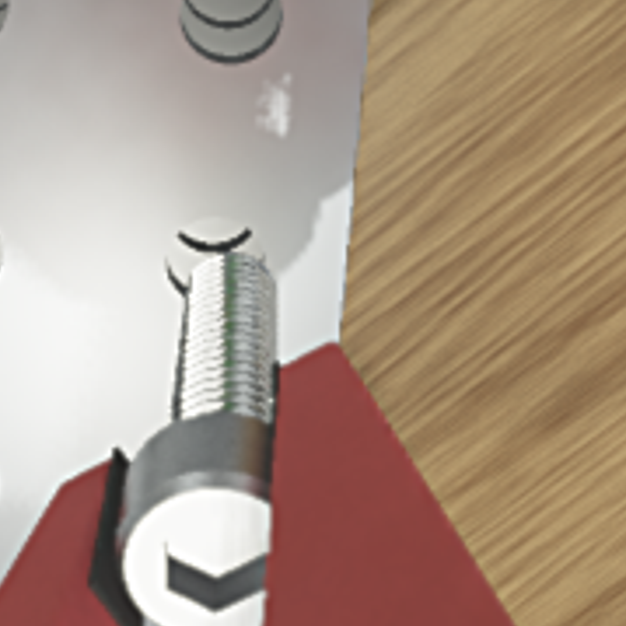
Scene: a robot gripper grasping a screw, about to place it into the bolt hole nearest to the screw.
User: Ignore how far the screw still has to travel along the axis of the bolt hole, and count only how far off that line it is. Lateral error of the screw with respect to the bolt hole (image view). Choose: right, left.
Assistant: Right
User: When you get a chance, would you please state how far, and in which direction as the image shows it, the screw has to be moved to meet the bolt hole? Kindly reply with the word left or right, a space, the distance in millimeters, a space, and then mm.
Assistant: left 2.0 mm
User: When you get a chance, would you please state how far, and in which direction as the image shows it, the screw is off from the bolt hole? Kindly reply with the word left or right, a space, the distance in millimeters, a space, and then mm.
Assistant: right 2.0 mm
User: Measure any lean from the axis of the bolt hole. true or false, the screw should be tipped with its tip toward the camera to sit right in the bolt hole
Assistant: false
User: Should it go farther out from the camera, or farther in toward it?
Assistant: Farther in toward the camera, 3.9 mm.
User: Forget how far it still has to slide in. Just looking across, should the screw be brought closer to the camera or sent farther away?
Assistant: closer
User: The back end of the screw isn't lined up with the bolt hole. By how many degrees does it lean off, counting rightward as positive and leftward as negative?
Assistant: -3°
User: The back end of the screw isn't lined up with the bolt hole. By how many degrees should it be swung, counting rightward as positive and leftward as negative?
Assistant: +3°
